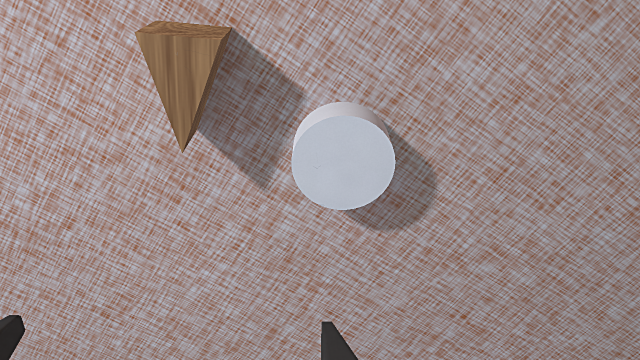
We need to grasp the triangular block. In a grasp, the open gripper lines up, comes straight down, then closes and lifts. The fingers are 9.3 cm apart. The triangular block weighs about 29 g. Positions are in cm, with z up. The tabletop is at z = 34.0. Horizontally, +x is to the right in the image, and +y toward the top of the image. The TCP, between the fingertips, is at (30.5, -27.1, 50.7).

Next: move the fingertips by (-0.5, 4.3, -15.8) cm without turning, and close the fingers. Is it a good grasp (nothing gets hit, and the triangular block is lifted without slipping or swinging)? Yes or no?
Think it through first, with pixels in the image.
Open fingertips: (145, 63) and (312, 67)
Their height above the table: 0.9 cm
Way in: clear.
The fingers overlap it by 2.7 cm from their tips.
Width at the pads: 3.6 cm
Once gripped, the pads press on it about 20° from head-on.
Weight: about 29 g
Center of mass: (187, 69), 0.1 cm horizontally from the middle of where it's gripped
The pads can hold that.
Answer: Yes
